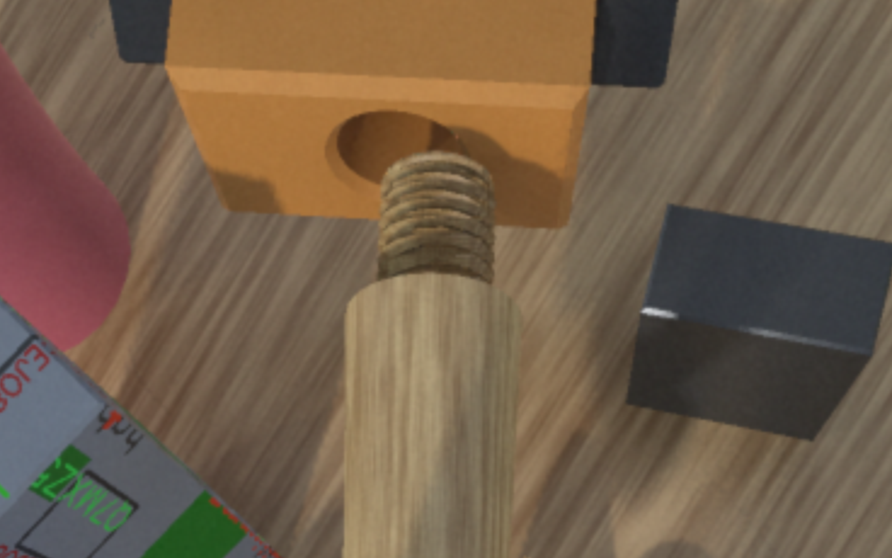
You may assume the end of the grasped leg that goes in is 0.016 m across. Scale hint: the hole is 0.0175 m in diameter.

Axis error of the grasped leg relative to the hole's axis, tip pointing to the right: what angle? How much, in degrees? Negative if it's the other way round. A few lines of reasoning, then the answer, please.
Tip at (438, 185)
50 mm back along its center line: (427, 545)
If it were straight, that would be at (408, 544)
The difference has a component of 18.6 px to the right
At about 7.63 px/mm, that's 18.6 / 7.63 = 2.4 mm
Its tail end leans asin(2.4 / 50) = 3° that way, so its tip points to the left
Answer: -3

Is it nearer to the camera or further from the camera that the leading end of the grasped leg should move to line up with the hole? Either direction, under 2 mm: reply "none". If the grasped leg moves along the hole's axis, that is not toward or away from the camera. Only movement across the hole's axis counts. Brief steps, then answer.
Tip at (438, 185), hole at (398, 161)
Gap along the axis ≈ 5.4 mm
Pushed straight in, it lands at (441, 148)
Its miss has a component of 17.9 px nearer to the camera
Scale that way ≈ 4.63 px/mm
Offset = 17.9 / 4.63 = 3.9 mm
Answer: Further

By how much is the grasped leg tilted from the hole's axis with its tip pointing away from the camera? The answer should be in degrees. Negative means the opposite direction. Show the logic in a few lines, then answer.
Tip at (438, 185)
50 mm back along its center line: (427, 545)
If it were straight, that would be at (408, 544)
The difference has a component of 0.7 px nearer to the camera
At about 2.05 px/mm, that's 0.7 / 2.05 = 0.3 mm
Its tail end leans asin(0.3 / 50) = 0° that way
Answer: 0

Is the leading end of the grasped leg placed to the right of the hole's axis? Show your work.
Tip at (438, 185), hole at (398, 161)
Gap along the axis ≈ 5.4 mm
Pushed straight in, it lands at (441, 148)
Its miss has a component of 41.9 px to the right
Scale that way ≈ 7.26 px/mm
Offset = 41.9 / 7.26 = 5.8 mm
Answer: Yes
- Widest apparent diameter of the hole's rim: 126 px
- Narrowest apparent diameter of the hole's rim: 79 px
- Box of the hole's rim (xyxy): [335, 118, 460, 198]
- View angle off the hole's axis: 56 degrees
